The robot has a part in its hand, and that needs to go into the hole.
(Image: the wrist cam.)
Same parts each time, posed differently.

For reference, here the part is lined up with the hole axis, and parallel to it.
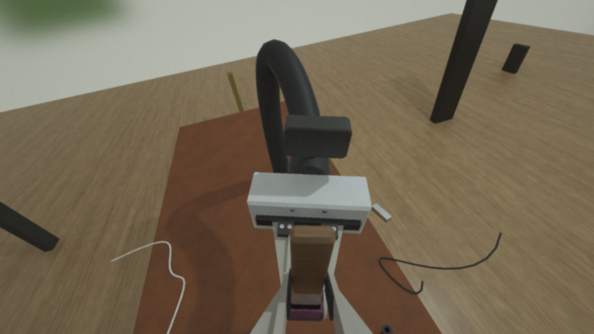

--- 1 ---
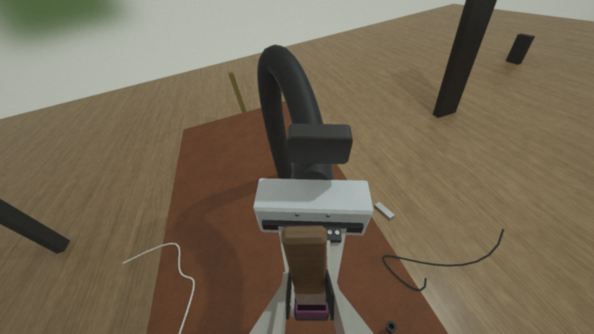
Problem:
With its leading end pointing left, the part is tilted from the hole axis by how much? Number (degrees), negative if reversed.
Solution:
-3
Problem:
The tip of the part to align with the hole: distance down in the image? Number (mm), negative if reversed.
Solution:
-1.7
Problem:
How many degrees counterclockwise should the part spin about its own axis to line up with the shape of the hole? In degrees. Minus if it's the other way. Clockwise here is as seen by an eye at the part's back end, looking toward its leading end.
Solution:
0
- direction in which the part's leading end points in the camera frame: [0.07, 0.70, 0.71]

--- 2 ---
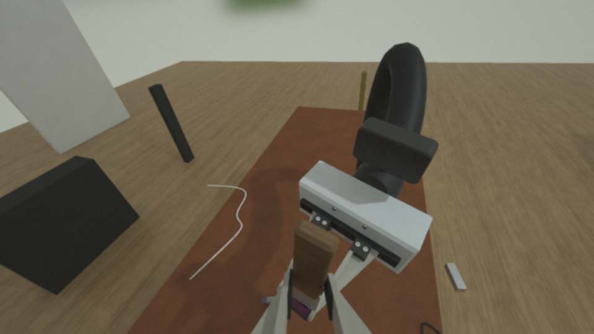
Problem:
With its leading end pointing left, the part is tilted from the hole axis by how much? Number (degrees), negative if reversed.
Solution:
2
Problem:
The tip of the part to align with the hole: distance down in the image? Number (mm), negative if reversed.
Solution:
-5.7
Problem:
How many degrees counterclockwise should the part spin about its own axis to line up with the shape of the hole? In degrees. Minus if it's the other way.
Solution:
-5
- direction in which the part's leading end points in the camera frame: [-0.03, 0.70, 0.71]

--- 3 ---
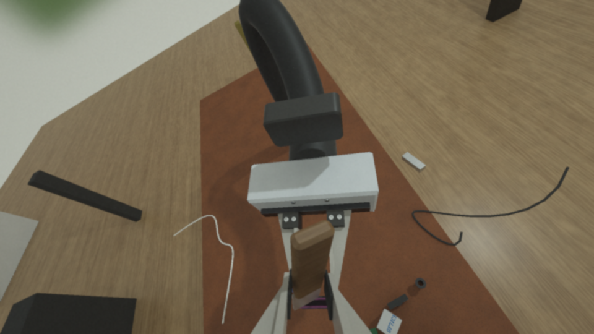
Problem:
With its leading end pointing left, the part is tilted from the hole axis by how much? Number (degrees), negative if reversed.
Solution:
13
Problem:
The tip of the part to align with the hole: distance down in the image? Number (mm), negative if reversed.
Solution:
-0.5
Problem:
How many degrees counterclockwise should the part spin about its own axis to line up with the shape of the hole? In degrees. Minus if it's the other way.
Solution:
-27
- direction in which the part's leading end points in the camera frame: [0.00, 0.70, 0.71]

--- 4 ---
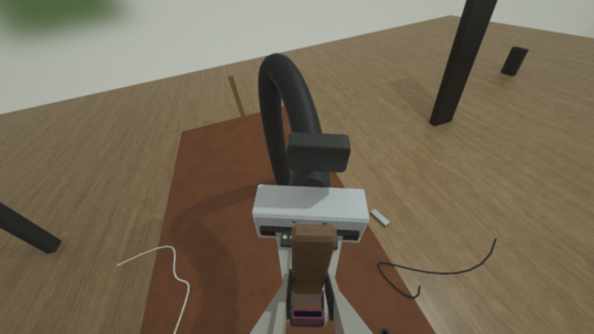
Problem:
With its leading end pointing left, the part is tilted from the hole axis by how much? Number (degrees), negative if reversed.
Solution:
1
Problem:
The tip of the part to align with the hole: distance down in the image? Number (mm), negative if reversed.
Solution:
0.1
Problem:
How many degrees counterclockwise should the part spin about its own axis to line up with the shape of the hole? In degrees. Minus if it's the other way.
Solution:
0
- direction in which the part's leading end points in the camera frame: [-0.01, 0.71, 0.70]

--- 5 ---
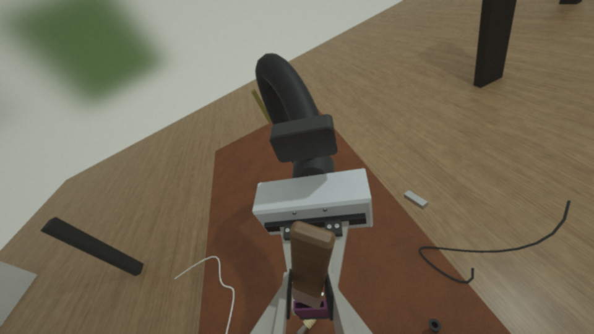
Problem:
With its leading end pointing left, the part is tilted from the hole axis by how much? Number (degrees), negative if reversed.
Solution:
15
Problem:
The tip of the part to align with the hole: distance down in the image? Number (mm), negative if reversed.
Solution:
-2.5
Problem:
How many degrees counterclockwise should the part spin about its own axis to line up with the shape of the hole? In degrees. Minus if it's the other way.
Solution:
20
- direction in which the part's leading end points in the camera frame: [0.00, 0.70, 0.71]
